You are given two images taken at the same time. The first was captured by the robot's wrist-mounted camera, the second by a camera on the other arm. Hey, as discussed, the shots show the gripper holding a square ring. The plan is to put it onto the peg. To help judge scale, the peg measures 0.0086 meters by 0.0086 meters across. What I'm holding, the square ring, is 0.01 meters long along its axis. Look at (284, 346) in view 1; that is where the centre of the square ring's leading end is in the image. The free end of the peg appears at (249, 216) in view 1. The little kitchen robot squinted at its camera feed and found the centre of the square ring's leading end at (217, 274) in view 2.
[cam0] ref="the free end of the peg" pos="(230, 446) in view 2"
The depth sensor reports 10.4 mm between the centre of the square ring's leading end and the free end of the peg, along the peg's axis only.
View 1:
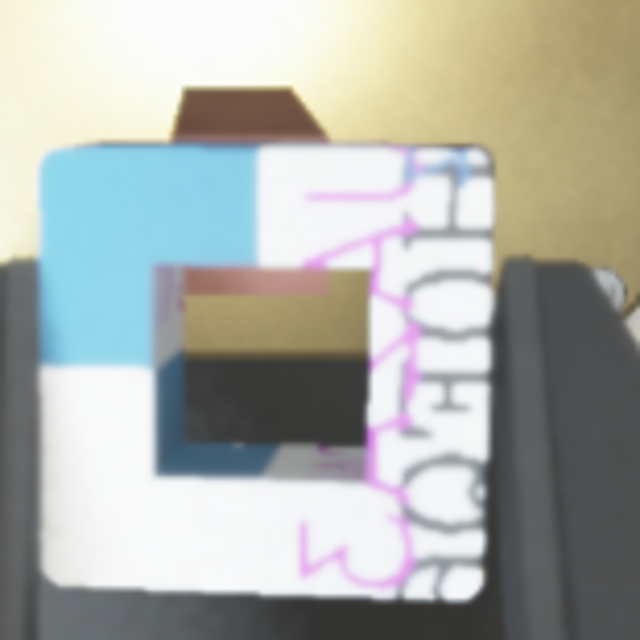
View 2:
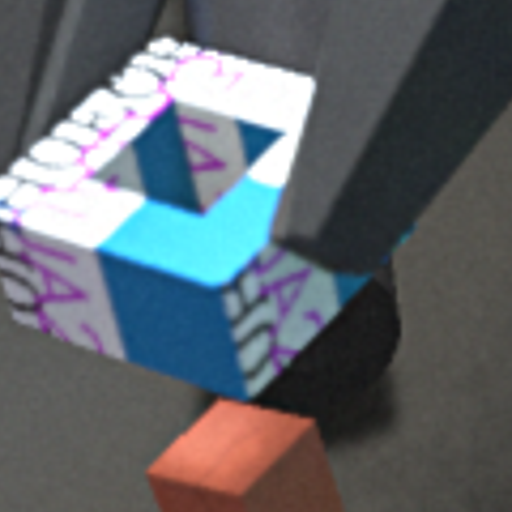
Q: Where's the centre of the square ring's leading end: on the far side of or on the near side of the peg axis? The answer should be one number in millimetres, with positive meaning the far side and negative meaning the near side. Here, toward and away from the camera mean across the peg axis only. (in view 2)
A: 4.8
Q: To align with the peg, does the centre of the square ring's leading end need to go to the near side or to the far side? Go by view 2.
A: Near side
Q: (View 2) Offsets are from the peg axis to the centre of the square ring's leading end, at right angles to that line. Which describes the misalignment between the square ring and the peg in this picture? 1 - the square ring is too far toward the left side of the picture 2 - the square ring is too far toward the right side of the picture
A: 2
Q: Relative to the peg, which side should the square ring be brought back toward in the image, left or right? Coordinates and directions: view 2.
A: Left
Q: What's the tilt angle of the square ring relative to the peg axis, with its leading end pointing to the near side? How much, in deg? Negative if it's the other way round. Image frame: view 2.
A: -7.6
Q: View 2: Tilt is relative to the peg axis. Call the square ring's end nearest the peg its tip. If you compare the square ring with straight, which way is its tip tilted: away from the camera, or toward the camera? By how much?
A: Away from the camera, 7.6 degrees
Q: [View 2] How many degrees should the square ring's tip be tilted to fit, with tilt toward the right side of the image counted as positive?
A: 3.8°
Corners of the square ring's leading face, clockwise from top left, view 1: (81, 139), (495, 143), (484, 551), (85, 538)
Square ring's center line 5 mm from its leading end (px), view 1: (272, 360)
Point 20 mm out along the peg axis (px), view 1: (257, 264)
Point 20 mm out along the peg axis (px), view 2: (143, 199)
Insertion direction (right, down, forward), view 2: [0.23, 0.78, 0.59]
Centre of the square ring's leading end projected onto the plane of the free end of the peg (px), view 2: (259, 396)
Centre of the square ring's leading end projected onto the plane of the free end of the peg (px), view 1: (277, 314)
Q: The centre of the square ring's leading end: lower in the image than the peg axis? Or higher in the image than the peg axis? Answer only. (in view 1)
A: Lower
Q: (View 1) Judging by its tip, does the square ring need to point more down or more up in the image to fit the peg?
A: up
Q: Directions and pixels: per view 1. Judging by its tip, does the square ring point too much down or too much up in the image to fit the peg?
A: down
